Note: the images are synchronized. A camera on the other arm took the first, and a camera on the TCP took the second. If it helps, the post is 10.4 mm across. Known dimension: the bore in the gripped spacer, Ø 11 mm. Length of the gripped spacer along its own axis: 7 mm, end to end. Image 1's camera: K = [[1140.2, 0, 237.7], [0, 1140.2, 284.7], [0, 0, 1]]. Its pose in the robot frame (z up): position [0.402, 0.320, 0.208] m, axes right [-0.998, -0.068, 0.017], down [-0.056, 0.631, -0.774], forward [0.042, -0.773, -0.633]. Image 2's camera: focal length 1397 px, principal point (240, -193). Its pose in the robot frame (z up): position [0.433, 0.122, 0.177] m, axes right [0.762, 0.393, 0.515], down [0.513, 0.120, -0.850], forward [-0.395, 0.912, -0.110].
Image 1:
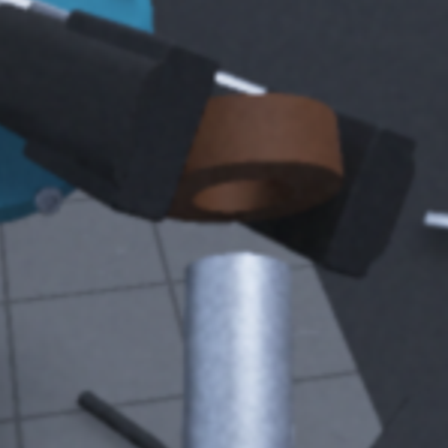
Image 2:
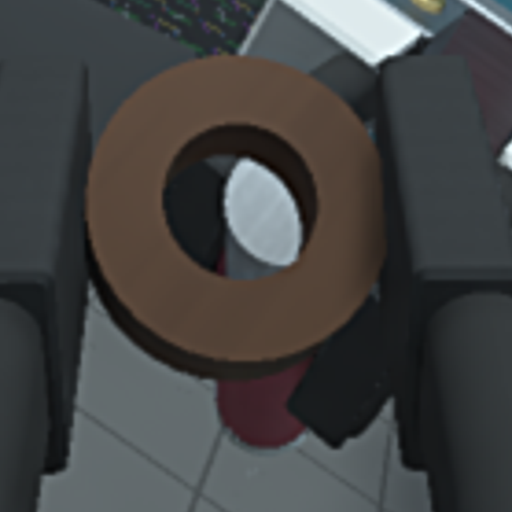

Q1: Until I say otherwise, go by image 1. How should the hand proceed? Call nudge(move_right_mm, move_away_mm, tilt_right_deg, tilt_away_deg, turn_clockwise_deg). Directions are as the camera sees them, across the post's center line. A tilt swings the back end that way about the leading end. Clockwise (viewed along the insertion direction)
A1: nudge(-0.6, -7.2, 6, 5, 0)
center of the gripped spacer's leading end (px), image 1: (244, 196)
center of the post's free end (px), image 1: (238, 271)
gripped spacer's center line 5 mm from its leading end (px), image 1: (239, 151)
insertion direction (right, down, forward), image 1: [0.00, 0.95, -0.30]
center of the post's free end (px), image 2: (288, 201)
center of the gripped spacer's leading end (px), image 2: (227, 228)
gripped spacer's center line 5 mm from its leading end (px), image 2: (236, 208)
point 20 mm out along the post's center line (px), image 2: (297, 119)
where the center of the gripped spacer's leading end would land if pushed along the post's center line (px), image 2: (227, 265)
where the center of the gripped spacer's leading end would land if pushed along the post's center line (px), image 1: (244, 293)
